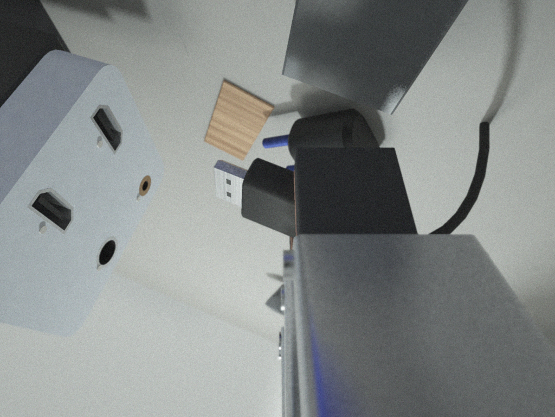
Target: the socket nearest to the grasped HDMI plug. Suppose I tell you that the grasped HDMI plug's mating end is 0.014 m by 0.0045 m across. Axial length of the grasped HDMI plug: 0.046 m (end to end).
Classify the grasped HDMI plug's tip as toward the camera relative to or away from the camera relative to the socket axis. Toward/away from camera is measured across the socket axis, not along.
Away
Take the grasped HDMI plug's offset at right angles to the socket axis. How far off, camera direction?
3.3 mm too far from the camera.
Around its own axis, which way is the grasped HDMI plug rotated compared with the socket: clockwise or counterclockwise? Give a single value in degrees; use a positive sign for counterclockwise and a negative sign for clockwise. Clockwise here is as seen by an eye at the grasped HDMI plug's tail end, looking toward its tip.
-6
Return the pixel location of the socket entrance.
[109, 128]
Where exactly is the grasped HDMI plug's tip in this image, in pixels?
[218, 176]
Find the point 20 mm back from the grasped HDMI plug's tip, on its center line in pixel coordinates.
[285, 203]
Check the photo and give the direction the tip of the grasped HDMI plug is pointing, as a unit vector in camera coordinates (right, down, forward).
[-0.92, -0.37, 0.11]
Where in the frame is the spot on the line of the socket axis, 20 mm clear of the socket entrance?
[176, 148]
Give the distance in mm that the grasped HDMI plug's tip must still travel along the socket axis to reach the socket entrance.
32.2 mm
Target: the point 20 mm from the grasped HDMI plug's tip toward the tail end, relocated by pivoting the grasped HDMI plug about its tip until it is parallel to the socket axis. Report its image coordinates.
[287, 198]
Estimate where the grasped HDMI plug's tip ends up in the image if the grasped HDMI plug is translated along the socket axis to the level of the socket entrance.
[112, 143]
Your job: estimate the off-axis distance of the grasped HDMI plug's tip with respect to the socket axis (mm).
4.9 mm
